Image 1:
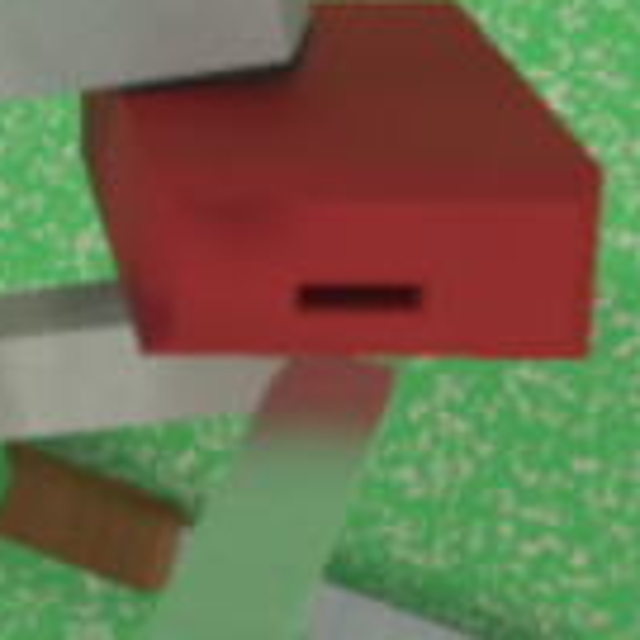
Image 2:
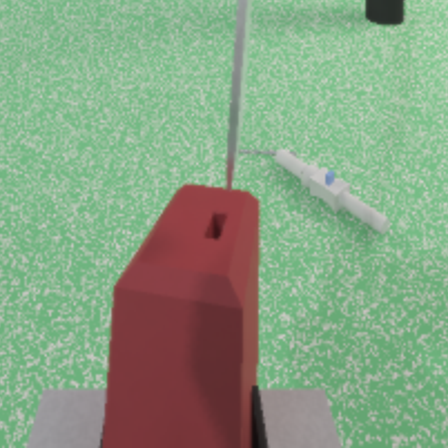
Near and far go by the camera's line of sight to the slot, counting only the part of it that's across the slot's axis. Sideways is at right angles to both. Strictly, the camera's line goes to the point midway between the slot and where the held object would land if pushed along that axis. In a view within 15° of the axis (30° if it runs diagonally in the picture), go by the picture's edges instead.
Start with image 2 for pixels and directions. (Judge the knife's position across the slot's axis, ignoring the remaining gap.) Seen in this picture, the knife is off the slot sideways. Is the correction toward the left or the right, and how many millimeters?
Toward the left, 2.6 mm
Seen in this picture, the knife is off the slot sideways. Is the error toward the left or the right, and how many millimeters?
Toward the right, 2.6 mm
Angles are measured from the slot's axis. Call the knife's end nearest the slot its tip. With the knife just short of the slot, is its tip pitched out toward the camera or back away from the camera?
Back away from the camera
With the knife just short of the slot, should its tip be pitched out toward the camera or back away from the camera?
Out toward the camera
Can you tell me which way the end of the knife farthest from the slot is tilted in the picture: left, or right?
Right
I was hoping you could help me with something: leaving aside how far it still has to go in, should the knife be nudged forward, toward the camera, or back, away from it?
back
